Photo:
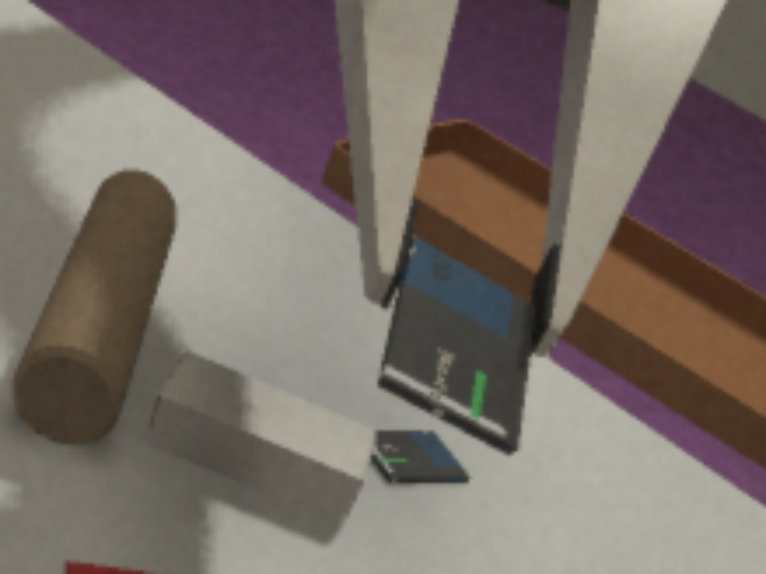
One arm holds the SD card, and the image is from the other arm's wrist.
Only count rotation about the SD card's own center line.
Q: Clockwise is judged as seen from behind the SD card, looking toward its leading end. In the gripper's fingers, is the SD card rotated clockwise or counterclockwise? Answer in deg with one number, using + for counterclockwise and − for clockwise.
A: 14

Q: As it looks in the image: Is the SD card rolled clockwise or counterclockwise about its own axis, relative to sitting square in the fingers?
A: clockwise
